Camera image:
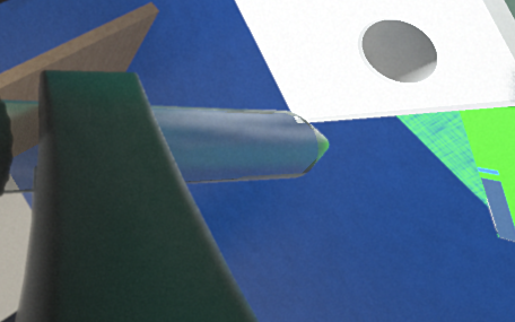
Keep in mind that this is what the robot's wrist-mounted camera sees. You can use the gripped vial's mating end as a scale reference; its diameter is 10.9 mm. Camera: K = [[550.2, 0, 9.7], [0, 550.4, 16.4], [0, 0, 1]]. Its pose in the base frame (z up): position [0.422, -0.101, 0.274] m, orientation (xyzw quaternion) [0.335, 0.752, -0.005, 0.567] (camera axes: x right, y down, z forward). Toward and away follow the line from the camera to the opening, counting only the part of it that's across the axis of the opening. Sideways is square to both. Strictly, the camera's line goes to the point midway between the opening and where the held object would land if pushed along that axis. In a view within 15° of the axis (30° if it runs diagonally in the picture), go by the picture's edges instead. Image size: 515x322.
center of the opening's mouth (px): [396, 52]
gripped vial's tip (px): [321, 143]
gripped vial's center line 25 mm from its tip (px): [224, 144]
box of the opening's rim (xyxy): [360, 20, 436, 84]
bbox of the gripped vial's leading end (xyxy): [313, 135, 328, 151]
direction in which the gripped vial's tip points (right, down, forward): [0.87, 0.11, 0.48]
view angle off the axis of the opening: 36°
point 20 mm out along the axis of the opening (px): [339, 93]
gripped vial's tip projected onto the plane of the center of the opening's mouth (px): [416, 70]

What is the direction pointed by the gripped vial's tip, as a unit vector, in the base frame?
[0.35, 0.33, -0.88]

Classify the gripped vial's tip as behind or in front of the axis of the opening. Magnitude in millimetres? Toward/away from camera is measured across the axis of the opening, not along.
0.1 mm in front

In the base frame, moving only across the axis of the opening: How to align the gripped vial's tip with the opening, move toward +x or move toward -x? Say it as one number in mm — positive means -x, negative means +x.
-0.4

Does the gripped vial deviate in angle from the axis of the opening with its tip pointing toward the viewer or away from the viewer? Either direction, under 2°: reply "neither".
away

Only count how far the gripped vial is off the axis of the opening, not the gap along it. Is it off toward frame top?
No

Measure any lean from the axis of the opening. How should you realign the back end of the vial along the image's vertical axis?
Tilt it down

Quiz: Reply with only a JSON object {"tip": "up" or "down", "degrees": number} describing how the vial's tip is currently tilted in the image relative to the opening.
{"tip": "down", "degrees": 19}
